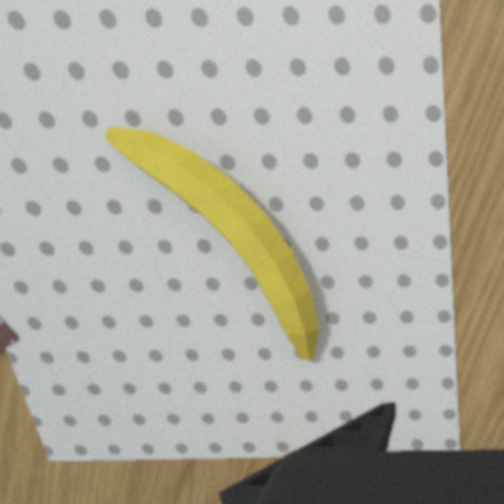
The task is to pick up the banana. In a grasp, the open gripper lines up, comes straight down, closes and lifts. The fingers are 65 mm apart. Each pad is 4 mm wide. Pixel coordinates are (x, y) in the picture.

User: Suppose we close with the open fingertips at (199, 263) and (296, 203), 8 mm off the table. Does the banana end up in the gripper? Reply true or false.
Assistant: true
